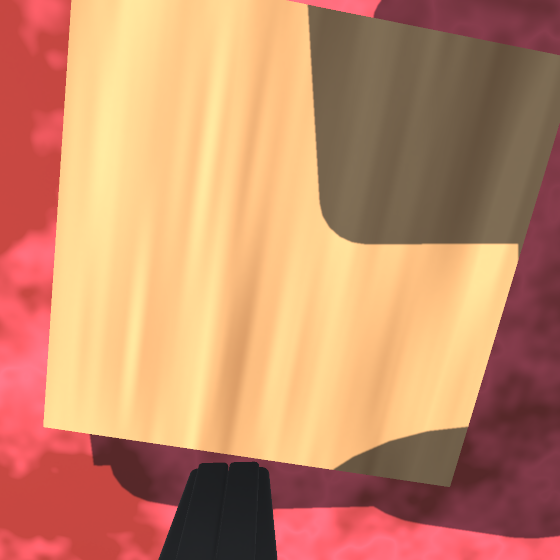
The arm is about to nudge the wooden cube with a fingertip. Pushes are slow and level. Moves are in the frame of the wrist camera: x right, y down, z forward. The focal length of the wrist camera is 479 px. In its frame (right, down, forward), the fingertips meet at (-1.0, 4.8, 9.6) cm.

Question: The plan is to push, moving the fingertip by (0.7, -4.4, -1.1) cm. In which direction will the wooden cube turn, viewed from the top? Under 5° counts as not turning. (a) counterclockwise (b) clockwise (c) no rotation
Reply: c

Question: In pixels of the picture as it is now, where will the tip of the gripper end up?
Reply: (264, 303)

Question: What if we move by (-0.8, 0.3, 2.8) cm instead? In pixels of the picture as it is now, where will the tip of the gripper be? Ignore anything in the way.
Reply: (212, 474)

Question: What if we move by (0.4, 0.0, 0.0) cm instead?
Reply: (251, 517)

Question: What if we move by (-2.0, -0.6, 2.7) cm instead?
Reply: (165, 442)
